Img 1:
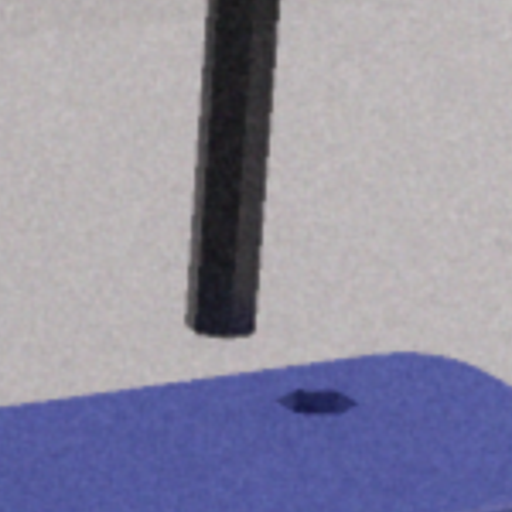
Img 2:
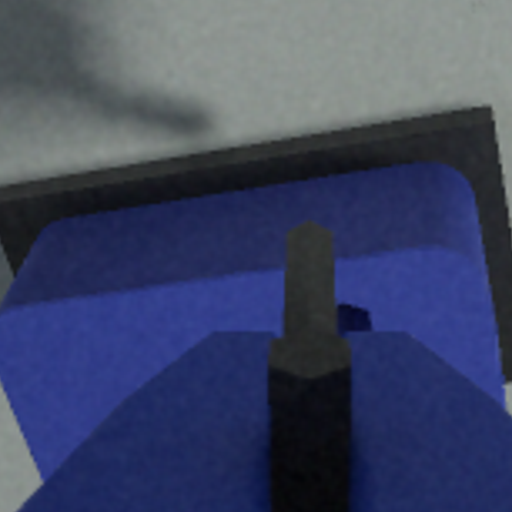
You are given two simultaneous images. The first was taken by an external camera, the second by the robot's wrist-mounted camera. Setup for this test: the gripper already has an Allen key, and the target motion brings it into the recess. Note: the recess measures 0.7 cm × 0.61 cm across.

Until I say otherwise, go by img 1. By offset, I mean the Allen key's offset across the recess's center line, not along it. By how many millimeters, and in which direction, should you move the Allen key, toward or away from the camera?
11 mm toward the camera
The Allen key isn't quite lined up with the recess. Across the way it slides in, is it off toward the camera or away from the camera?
away
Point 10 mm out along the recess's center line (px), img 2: [343, 373]
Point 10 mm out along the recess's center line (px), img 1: [321, 285]
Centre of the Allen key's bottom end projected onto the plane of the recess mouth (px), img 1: [218, 356]
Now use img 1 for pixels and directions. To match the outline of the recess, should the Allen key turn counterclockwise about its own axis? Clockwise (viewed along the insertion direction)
Yes
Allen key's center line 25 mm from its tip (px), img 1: [240, 38]
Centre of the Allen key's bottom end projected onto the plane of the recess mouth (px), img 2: [311, 233]
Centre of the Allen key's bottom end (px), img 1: [219, 333]
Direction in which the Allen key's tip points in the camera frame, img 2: [0.00, -0.39, 0.92]
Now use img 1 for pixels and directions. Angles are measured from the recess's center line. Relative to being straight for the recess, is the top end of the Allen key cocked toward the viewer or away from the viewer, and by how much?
Away from the viewer, 6°
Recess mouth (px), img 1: [317, 402]
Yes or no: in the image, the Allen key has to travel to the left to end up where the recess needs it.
No
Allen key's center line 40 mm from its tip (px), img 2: [309, 445]
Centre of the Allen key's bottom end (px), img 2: [309, 242]
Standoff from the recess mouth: 2 mm
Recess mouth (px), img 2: [347, 324]
